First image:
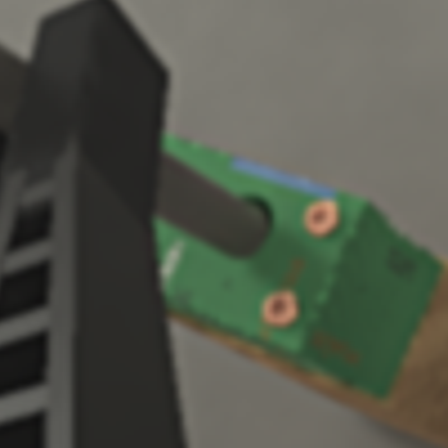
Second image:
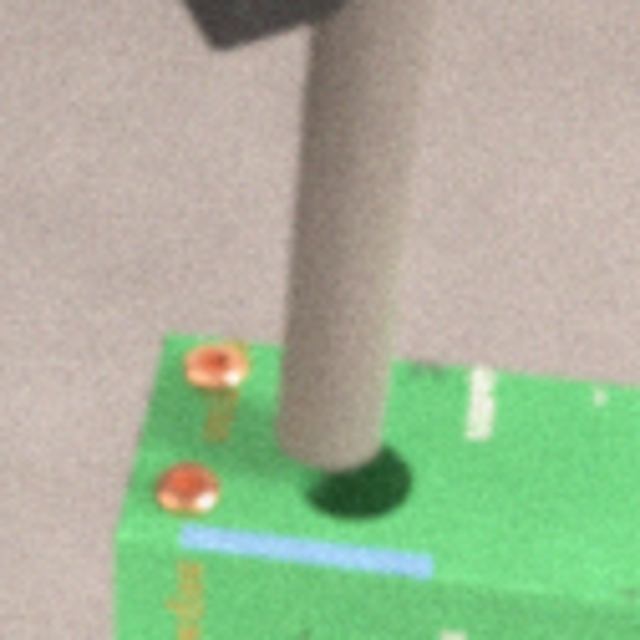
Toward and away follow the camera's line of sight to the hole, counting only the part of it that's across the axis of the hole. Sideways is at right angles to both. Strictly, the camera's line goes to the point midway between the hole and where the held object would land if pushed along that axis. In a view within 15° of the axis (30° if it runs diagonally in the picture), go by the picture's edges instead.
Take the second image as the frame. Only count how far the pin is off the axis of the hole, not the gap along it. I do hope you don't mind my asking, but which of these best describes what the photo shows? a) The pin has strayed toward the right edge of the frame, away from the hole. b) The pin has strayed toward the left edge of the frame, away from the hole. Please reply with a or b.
b
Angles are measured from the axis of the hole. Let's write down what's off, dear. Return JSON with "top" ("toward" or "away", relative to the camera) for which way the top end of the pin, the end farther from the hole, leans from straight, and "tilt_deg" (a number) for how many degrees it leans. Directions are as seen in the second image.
{"top": "away", "tilt_deg": 2}
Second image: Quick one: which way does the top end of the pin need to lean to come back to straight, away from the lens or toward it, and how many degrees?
Toward the lens, 2°
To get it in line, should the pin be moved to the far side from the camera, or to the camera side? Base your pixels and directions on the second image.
To the camera side, 2.0 mm.
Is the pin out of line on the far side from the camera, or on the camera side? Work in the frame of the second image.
On the far side from the camera, 2.0 mm.
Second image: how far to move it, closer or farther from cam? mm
closer, 2.0 mm
